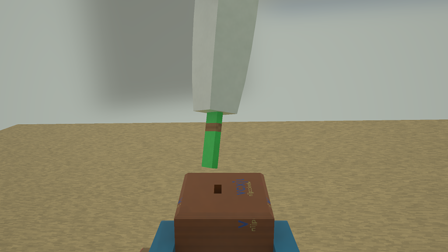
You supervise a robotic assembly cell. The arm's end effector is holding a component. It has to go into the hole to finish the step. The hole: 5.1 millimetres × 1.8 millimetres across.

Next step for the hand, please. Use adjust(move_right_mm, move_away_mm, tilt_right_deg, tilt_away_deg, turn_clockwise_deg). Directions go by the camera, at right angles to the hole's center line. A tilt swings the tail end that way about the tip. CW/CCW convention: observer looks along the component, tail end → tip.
adjust(1.9, 4.6, -6, -20, 31)
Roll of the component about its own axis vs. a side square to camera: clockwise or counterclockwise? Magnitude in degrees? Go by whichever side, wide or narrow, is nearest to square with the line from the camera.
30 deg counterclockwise
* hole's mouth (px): (217, 188)
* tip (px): (209, 167)
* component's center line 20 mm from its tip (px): (218, 79)
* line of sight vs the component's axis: 88 deg
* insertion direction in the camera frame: [0.00, 0.96, 0.27]
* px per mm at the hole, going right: 4.2
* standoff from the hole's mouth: 7.4 mm
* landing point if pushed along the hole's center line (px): (209, 197)
